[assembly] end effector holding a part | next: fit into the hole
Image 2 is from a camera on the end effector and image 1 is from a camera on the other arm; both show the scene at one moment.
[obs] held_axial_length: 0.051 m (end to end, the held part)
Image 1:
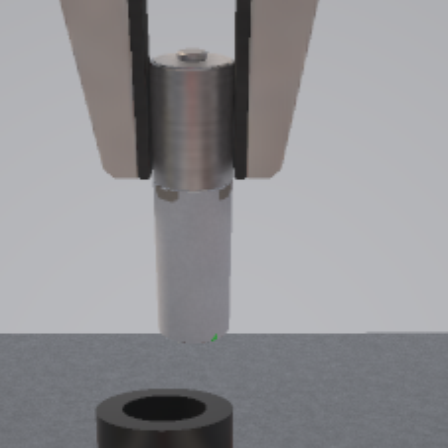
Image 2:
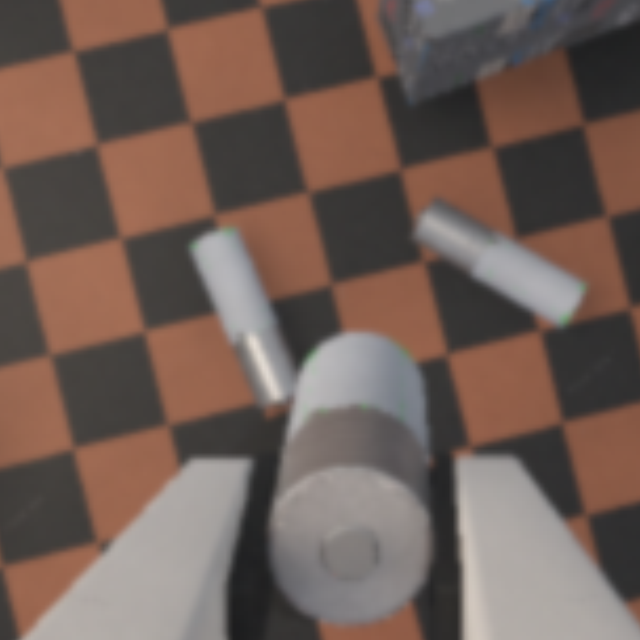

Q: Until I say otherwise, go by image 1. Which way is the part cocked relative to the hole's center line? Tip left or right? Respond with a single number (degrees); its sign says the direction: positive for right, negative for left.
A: 0.3

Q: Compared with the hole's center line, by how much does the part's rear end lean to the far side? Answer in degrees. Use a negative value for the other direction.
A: -15.9

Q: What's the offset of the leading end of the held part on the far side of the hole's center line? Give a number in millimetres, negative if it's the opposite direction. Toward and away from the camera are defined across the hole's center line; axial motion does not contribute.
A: 14.0

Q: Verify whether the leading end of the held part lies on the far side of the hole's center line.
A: Yes
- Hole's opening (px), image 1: (164, 407)
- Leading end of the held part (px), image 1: (193, 327)
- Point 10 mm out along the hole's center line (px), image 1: (163, 356)
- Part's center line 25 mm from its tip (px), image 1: (193, 206)
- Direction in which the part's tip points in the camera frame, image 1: [0.00, 0.82, 0.57]
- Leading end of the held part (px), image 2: (360, 392)
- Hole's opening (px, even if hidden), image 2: (320, 513)
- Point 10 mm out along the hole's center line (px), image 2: (315, 518)
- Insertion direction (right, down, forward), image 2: [-0.01, 0.02, 1.00]
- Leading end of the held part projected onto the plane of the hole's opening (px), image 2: (363, 393)
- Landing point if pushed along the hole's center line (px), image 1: (194, 386)

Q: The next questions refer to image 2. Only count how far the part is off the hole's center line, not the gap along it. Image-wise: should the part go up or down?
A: Down
